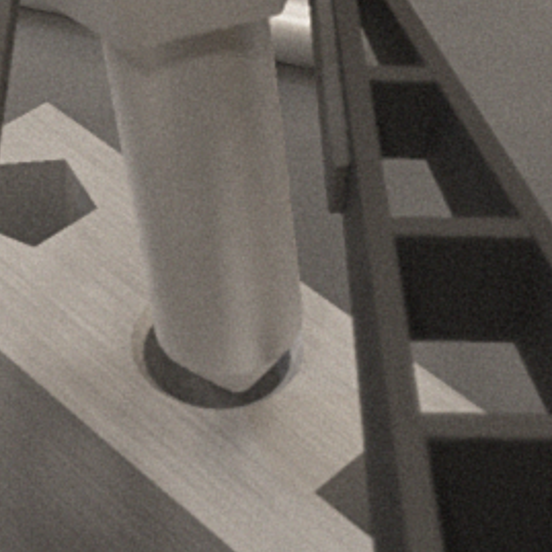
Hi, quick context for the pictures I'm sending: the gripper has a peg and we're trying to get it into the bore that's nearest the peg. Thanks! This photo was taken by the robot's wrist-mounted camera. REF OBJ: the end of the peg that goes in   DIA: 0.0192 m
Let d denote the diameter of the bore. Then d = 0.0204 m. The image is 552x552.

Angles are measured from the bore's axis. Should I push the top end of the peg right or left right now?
Right

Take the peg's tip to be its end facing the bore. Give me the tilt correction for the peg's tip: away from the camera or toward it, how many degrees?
Toward the camera, 2°

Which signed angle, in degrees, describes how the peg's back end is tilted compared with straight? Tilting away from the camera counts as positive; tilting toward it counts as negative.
-2°

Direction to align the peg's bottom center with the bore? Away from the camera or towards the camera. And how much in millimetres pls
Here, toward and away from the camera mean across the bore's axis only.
Away, 9.0 mm

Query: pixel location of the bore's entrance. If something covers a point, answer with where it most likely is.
(217, 343)

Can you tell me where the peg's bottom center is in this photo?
(237, 377)

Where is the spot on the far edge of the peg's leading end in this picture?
(238, 364)

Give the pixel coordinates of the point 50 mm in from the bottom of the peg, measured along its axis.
(194, 86)

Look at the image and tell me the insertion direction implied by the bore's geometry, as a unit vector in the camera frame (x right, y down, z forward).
[-0.03, 0.84, 0.55]

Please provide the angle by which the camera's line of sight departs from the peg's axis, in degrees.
41 degrees

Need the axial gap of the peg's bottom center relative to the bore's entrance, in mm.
3.2 mm

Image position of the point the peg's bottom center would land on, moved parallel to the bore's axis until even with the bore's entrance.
(236, 394)
